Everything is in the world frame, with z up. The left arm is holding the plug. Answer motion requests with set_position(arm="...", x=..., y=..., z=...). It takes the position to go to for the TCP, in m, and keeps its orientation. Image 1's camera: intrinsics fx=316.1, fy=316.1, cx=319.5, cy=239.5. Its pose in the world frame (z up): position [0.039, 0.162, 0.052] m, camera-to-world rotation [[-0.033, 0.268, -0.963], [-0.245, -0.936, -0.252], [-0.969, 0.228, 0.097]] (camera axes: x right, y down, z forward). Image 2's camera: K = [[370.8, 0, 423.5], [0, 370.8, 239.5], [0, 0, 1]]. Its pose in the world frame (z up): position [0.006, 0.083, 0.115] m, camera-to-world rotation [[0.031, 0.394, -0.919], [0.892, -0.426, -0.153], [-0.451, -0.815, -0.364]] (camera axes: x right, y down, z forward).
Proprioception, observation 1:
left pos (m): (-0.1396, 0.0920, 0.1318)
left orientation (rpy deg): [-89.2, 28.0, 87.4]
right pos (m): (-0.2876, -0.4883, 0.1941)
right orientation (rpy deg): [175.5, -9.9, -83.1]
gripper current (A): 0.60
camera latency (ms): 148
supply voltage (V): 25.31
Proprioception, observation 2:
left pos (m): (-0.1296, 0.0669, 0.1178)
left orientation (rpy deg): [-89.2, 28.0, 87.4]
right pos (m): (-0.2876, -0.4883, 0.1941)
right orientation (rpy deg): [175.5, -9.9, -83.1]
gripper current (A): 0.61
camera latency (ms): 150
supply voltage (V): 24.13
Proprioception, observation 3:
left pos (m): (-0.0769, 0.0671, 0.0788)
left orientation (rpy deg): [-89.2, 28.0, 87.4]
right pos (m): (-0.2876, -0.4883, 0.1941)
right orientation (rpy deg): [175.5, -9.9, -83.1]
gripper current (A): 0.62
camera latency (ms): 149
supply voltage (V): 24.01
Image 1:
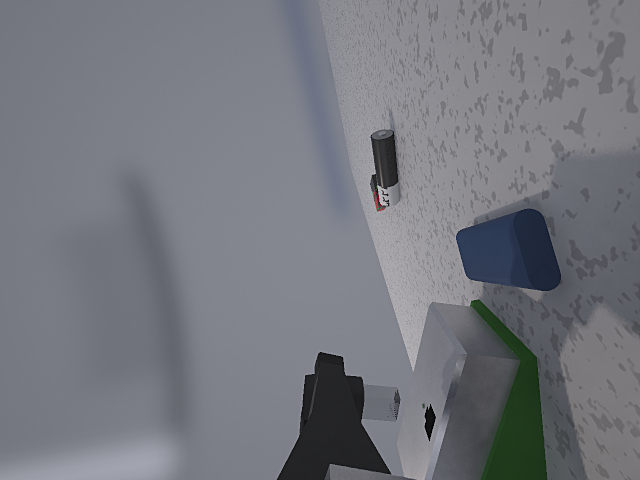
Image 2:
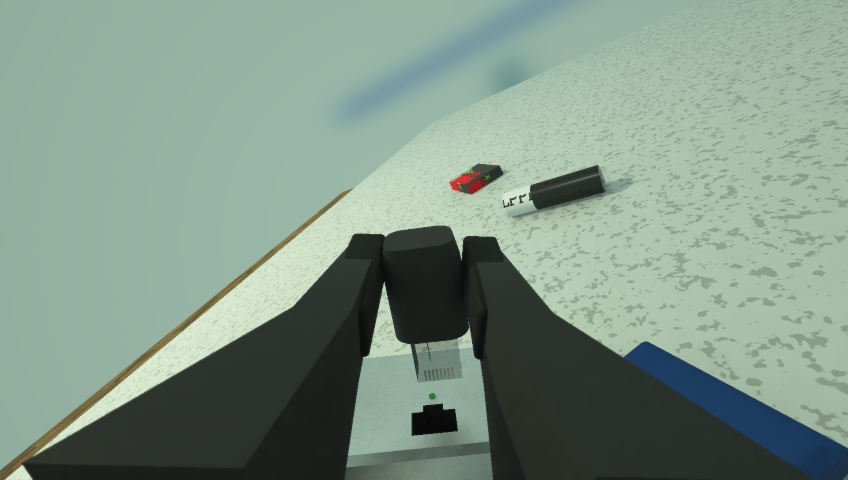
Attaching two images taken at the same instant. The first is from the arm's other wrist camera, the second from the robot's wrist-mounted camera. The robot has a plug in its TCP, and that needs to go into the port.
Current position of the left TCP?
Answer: (-0.0769, 0.0671, 0.0788)

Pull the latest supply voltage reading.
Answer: 24.01 V

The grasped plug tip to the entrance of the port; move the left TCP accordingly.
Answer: set_position(arm="left", x=-0.0728, y=0.0595, z=0.0675)
